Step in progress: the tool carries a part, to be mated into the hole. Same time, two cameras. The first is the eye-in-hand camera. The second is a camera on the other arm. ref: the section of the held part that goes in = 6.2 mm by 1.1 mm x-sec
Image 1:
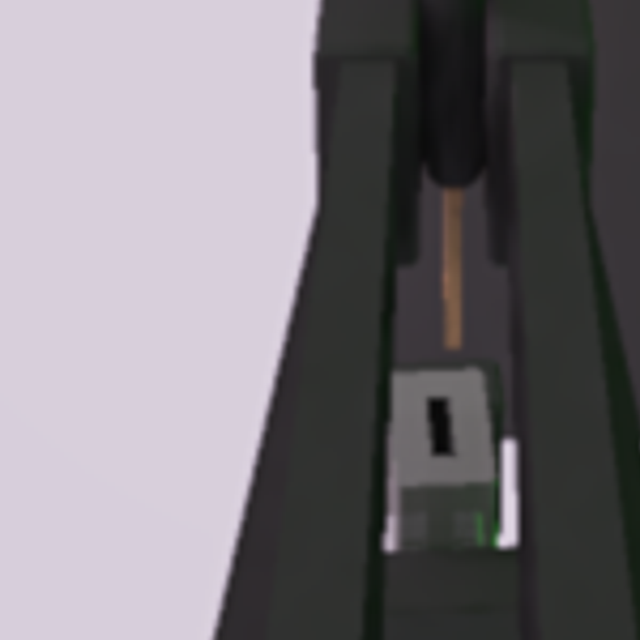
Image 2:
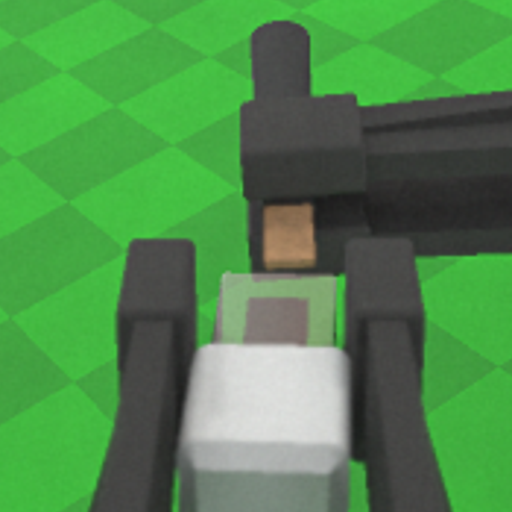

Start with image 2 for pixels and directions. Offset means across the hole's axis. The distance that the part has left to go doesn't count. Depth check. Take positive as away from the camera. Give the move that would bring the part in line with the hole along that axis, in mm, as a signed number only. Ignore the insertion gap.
-0.8

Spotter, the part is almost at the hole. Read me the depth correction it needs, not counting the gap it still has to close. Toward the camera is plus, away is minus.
+0.8 mm

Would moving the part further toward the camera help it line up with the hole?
Yes

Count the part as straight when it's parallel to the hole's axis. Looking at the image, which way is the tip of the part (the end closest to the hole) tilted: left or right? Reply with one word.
right

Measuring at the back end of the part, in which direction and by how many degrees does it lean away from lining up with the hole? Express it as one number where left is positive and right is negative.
+3°

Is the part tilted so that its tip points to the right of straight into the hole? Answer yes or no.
yes

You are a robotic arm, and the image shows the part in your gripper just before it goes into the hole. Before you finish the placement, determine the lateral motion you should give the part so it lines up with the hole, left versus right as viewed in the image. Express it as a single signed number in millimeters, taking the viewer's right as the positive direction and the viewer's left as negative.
-1.0 mm

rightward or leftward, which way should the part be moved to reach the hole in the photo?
leftward
